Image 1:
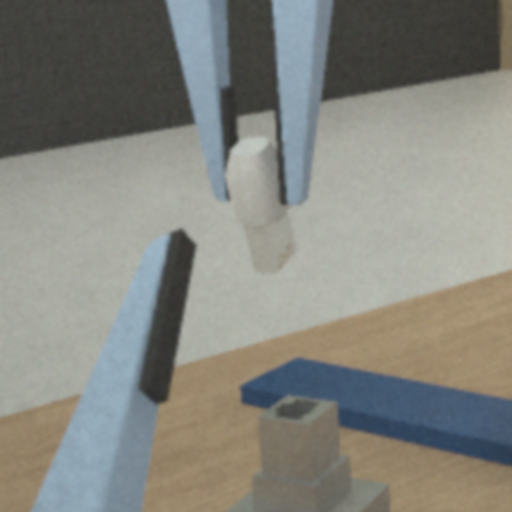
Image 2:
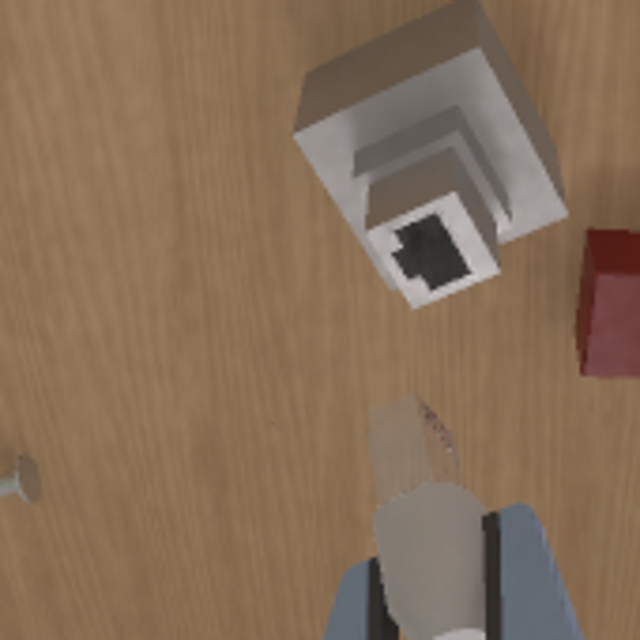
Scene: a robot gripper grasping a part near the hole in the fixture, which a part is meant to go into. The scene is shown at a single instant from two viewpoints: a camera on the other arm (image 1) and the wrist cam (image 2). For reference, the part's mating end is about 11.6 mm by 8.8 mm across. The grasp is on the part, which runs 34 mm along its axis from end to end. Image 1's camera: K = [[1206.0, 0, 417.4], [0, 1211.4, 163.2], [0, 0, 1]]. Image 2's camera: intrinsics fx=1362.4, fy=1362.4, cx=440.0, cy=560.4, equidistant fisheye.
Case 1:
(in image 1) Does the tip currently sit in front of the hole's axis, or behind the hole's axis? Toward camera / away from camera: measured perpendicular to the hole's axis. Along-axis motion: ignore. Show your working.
Image 1: tip at (276, 261), hole at (297, 409)
Image 2: tip at (411, 421), hole at (433, 252)
Let g be the gap along the axis, d the offset away from image 1's camera, and s the offset to the right in image 1
s ≈ -3.2 mm
In image 1 it looks 38.2 mm out along the axis: 0.93 g + 0.37 d = 38.2
In image 2 it looks -3.0 mm across the axis (right is positive): -0.84 d + 0.54 s = -3.0
Solving: g = 40.5 mm, d = 1.5 mm
Answer: behind
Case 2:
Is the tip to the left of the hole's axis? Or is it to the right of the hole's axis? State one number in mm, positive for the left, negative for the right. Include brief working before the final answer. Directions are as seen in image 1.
Tip at (276, 261), hole at (297, 409)
Gap along the axis ≈ 40.5 mm
Pushed straight in, it lands at (285, 408)
Its miss has a component of 12.0 px to the left
Scale that way ≈ 3.77 px/mm
Offset = 12.0 / 3.77 = 3.2 mm
Answer: +3.2
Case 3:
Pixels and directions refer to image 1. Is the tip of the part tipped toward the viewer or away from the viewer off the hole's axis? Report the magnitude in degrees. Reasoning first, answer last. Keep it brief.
If it were straight, the part would be seen about 75° from end-on
It's seen about 59° from end-on
Its rear end leans 75 - 59 = 16° toward the viewer, so its tip points away from the viewer
Answer: away, 16°
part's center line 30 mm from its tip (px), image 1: (253, 160)
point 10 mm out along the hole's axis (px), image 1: (295, 373)
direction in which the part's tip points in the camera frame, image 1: [0.14, 0.87, 0.47]
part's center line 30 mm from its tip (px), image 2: (452, 620)
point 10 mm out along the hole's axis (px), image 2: (433, 286)
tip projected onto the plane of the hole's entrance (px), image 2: (413, 262)
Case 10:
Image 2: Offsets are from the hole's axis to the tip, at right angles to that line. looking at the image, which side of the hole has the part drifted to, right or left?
left
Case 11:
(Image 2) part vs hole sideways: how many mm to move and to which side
3.0 mm, right
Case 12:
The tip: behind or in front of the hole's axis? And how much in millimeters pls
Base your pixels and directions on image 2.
behind, 1.9 mm
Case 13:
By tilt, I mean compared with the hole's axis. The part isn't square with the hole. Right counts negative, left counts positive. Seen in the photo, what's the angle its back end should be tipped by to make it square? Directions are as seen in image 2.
10°
